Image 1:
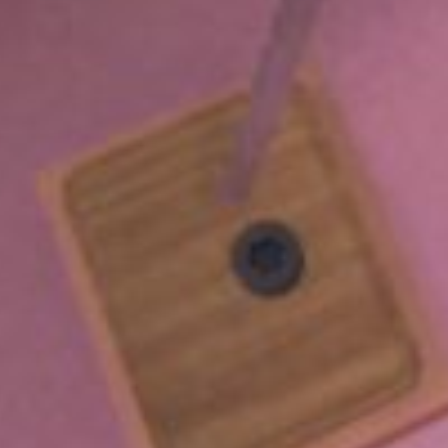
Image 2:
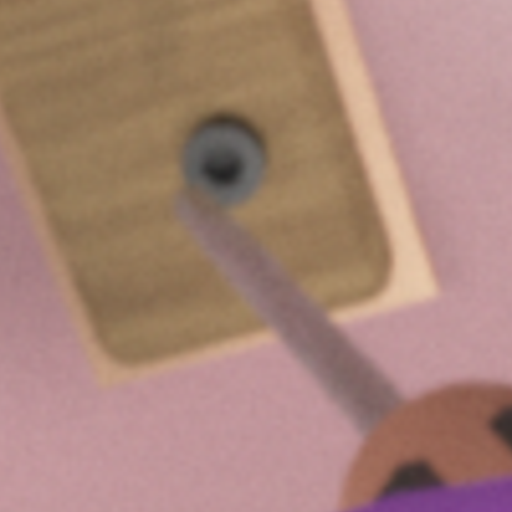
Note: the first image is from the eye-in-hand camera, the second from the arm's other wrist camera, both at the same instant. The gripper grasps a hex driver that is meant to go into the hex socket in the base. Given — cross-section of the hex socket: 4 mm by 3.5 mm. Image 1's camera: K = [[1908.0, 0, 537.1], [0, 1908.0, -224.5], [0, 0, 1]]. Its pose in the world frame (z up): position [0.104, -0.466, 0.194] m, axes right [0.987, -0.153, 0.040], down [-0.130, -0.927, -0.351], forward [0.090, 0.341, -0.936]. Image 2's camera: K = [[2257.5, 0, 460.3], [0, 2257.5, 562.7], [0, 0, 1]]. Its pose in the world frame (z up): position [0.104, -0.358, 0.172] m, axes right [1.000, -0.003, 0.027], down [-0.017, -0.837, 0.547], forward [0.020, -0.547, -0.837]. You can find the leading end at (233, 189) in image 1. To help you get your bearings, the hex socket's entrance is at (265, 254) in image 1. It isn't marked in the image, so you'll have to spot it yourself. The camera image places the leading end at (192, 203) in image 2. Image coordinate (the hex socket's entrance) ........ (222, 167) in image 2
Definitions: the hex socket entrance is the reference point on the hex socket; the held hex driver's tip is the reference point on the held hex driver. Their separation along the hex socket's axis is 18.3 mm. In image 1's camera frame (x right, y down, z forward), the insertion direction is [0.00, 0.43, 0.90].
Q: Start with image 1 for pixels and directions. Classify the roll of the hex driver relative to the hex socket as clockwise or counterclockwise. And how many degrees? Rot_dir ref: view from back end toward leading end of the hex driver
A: Unclear from this view: probably between 17° clockwise and 15° counterclockwise. I'd look again from closer, or from another side.
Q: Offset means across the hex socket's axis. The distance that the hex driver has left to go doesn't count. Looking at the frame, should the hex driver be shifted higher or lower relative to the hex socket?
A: Lower
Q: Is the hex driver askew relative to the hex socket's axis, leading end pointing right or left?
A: Left
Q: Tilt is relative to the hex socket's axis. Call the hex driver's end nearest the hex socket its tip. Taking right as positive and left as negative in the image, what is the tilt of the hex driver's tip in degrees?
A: -15°
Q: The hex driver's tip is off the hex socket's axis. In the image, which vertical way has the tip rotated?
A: Down
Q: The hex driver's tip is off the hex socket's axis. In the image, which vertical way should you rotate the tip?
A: Up
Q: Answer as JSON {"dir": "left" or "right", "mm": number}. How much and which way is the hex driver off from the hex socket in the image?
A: {"dir": "left", "mm": 1}
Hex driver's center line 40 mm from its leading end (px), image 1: (300, 7)
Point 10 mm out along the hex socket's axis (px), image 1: (253, 235)
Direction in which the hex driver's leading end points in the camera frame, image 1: [-0.27, 0.55, 0.79]
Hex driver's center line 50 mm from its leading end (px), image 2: (337, 364)
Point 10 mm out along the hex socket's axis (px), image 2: (211, 204)
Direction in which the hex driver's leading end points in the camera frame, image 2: [-0.29, -0.34, 0.89]
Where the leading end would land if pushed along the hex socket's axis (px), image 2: (213, 136)
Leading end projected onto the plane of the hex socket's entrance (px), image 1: (257, 228)
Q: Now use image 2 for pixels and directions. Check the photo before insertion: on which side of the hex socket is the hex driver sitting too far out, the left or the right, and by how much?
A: The left, 2 mm
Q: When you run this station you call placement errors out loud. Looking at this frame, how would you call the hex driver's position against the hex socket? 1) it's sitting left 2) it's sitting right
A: 1
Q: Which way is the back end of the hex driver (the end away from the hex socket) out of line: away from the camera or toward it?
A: Toward it
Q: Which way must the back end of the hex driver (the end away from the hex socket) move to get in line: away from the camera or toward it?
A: Away from the camera
